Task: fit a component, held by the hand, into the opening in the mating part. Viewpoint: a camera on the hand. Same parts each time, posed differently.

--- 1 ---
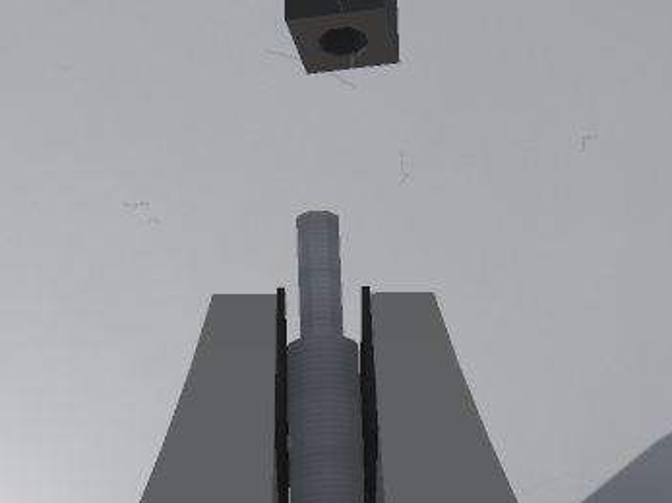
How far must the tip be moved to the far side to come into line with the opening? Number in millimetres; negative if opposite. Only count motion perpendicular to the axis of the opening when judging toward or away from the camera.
-1
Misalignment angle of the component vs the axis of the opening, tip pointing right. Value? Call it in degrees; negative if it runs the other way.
-1
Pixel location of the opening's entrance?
(343, 42)

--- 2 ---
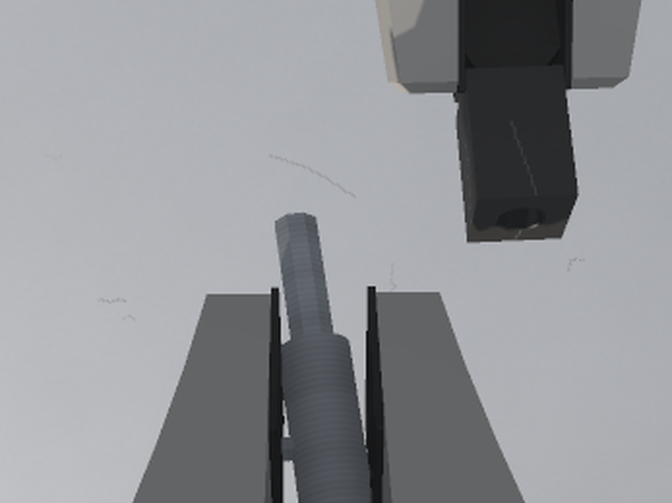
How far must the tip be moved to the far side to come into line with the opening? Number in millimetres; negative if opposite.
4
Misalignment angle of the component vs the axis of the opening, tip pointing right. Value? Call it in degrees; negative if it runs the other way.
-5
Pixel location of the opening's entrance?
(521, 219)

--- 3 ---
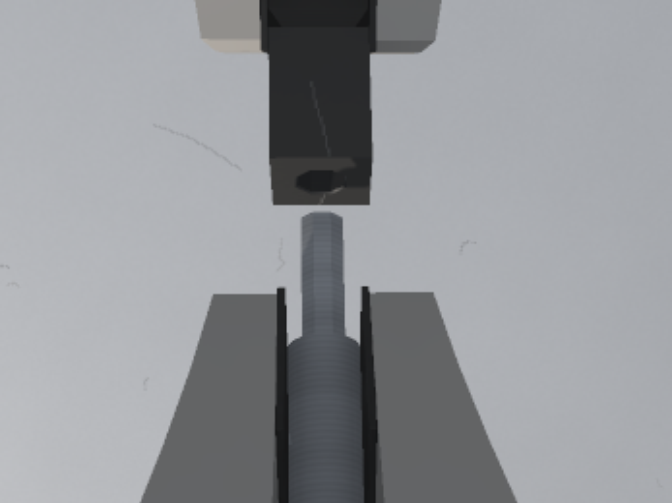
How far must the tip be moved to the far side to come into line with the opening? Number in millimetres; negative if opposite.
0
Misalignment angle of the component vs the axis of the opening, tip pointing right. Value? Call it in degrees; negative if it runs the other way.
0
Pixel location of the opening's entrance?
(321, 182)
